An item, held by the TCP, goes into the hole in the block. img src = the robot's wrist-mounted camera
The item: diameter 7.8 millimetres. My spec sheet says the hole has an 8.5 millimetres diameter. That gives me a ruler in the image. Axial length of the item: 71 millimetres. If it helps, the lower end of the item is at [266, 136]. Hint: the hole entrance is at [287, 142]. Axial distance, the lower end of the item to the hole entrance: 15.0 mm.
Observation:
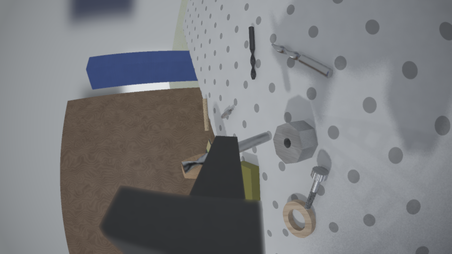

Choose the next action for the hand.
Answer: Swing the item's tail end 9° toward the top of the picture and 5° to the far side, pivoting on its leading end. Move the item 8 mm toward the bottom of the picture and 6 mm to the near side. Then slide it straight in.
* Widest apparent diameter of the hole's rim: 10 px
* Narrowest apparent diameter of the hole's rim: 7 px
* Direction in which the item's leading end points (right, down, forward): [0.82, -0.26, 0.51]
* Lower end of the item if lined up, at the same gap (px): [273, 146]
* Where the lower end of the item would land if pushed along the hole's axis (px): [280, 133]
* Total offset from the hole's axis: 10 mm
